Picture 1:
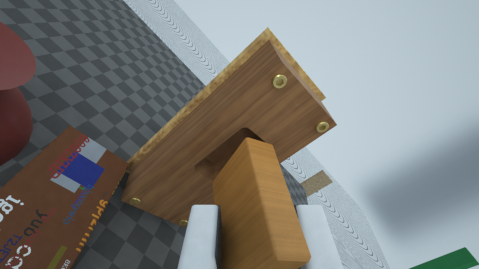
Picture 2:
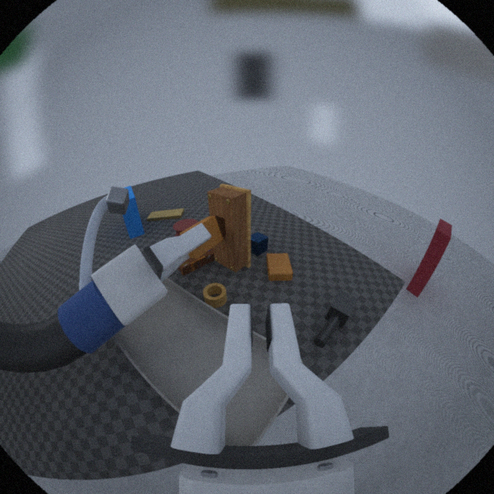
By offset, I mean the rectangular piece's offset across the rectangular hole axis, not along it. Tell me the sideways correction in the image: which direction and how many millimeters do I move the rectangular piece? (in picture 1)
Left, 5 mm

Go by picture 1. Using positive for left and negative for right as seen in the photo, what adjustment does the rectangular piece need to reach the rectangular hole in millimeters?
+5 mm

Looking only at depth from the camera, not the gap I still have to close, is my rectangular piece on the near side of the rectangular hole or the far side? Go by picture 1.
It's on the near side.

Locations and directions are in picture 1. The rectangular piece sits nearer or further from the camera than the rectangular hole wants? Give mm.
Nearer, 3 mm.

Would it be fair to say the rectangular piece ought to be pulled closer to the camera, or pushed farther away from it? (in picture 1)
pushed

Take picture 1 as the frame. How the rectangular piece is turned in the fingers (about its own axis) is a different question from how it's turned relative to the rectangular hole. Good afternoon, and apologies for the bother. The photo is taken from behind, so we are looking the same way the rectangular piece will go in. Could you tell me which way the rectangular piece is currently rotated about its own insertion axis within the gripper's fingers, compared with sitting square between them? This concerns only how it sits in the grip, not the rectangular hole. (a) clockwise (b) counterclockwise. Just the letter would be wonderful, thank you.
a

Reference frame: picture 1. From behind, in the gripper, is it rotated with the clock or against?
with

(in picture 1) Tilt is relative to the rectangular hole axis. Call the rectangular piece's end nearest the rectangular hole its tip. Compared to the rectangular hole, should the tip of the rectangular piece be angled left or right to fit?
Right.

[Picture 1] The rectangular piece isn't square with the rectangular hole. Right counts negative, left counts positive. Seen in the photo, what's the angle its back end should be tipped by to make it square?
3°

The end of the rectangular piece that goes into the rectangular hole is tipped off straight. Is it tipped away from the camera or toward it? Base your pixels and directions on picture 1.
toward

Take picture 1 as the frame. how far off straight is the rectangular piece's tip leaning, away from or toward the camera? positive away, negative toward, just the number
-6°

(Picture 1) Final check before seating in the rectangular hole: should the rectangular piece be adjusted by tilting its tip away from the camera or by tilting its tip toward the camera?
It should be adjusted by tilting its tip 6° away from the camera.

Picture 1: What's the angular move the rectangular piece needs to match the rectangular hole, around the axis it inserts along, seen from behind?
18 degrees clockwise

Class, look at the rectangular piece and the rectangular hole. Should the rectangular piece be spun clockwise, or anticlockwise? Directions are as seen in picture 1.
clockwise
